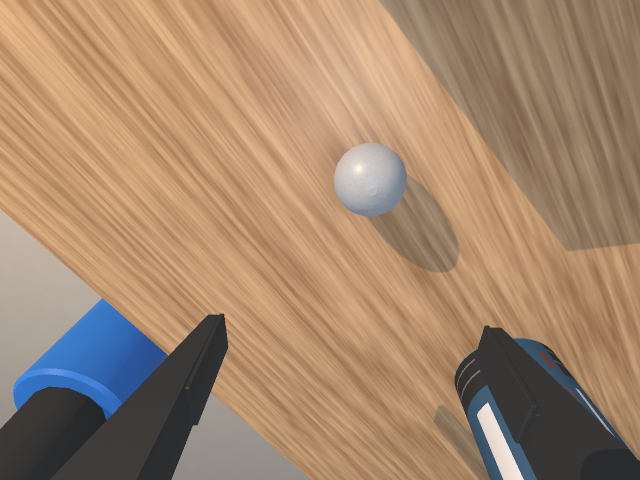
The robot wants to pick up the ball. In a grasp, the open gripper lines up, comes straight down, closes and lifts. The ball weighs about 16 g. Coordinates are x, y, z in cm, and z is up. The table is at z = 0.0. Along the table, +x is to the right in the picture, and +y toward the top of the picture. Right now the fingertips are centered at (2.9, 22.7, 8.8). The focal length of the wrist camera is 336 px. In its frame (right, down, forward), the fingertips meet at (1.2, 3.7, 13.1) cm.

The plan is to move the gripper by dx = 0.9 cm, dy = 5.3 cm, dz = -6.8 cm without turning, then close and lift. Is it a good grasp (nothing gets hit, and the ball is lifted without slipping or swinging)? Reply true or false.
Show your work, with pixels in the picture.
Open fingertips: (270, 155) and (466, 162)
Their height above the table: 2.0 cm
Way in: clear.
The fingers overlap it by 1.7 cm from their tips.
Width at the pads: 3.6 cm
Once gripped, the pads press on it about 15° from head-on.
Weight: about 16 g
Center of mass: (369, 180), 1.1 cm horizontally from the middle of where it's gripped
The pads can hold that.
Answer: true

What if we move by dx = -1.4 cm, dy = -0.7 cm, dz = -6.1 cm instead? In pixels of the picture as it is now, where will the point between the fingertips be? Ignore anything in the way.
(322, 269)

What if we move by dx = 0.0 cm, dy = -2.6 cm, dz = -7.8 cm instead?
(344, 282)

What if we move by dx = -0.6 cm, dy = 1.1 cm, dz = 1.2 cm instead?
(337, 334)
